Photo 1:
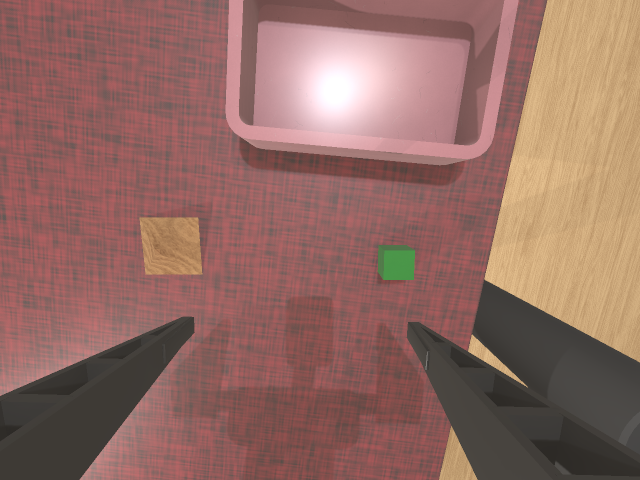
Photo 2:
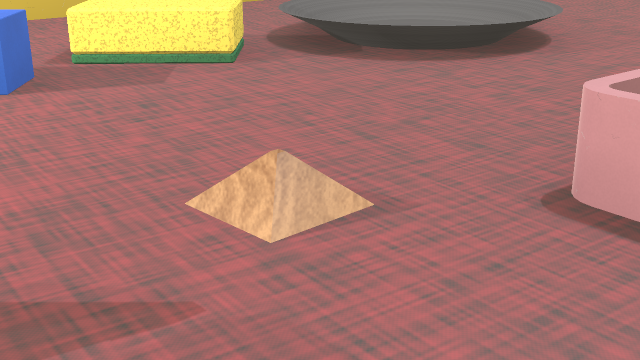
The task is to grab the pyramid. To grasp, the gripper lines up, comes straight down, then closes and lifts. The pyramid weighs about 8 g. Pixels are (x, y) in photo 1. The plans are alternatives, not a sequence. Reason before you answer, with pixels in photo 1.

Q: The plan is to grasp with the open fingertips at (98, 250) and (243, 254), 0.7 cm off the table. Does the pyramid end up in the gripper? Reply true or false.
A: Way in: clear.
The fingers overlap it by 1.2 cm from their tips.
They meet a corner or a slope.
That's too steep for friction to hold.
Answer: false

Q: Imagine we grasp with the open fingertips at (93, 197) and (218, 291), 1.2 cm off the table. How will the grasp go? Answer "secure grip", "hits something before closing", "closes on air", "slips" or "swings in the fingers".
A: Way in: clear.
The fingers overlap it by 0.6 cm from their tips.
They meet a corner or a slope.
That's too steep for friction to hold.
Answer: slips
